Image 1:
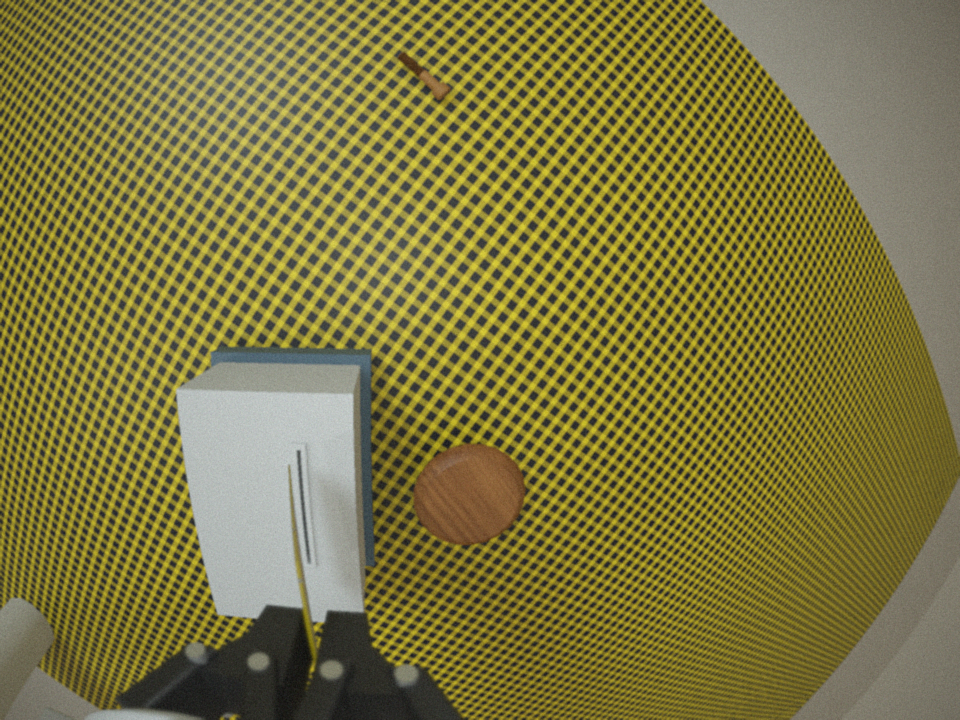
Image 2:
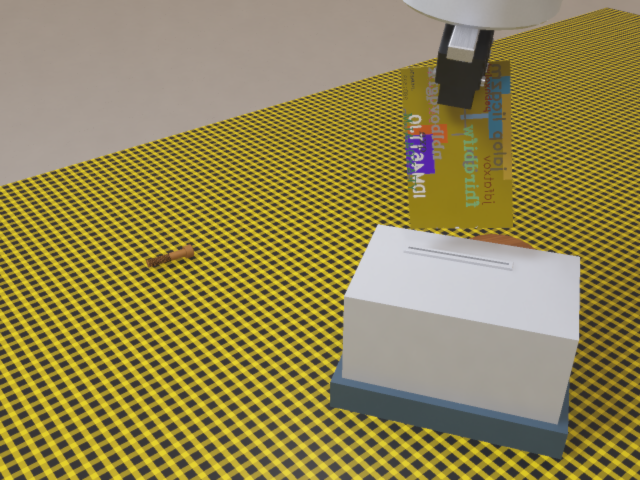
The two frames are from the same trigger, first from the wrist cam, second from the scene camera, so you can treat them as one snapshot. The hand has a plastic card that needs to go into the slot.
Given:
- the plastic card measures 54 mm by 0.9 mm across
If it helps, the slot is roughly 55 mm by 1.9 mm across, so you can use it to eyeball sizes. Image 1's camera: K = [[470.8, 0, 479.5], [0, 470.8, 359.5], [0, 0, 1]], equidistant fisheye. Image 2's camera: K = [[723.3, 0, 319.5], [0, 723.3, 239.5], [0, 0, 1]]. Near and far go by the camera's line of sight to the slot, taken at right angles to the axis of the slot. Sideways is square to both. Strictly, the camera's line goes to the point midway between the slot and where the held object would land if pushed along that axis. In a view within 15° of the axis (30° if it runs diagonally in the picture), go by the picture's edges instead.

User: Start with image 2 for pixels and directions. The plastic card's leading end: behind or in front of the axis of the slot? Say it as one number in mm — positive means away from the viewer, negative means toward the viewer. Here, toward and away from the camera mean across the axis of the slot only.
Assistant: 0.0
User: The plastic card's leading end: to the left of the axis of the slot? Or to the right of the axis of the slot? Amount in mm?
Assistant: 0.3 mm left
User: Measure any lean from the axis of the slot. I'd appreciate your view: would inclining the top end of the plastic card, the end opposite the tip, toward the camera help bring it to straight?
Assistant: Yes
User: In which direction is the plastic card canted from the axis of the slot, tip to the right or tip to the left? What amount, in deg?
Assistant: 9° right
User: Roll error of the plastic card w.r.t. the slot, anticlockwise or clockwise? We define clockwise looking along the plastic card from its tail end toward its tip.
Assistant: anticlockwise
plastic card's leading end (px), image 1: (297, 531)
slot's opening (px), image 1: (303, 510)
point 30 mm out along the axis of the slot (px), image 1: (292, 550)
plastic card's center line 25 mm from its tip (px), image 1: (300, 558)
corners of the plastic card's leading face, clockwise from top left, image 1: (288, 467), (290, 467), (307, 589), (305, 589)
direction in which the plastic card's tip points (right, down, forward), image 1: [-0.40, -0.02, 0.92]
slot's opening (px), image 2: (457, 255)
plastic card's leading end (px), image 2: (460, 228)
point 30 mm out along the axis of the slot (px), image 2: (463, 208)
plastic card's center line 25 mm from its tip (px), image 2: (458, 182)
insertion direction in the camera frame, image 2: [0.00, 0.84, 0.54]
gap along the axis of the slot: 17.6 mm
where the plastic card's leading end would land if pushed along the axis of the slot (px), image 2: (457, 255)
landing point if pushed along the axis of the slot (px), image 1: (303, 510)
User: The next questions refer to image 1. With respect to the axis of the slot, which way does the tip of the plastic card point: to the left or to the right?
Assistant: left
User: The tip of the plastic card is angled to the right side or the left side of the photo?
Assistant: It is angled to the left side.
